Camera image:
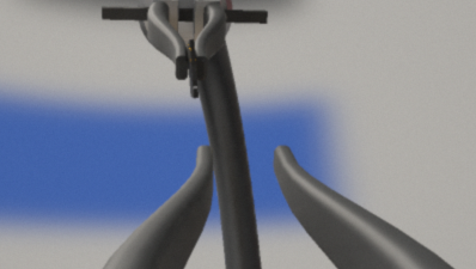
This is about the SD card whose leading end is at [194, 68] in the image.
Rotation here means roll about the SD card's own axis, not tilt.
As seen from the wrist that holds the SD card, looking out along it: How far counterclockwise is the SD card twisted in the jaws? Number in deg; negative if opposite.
-4.9

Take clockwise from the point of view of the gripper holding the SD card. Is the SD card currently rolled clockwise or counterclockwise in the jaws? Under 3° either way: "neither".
Clockwise

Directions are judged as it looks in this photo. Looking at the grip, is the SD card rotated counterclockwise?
Yes

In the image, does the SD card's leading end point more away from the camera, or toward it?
Toward

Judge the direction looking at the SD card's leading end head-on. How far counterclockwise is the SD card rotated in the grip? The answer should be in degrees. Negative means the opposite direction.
4.9
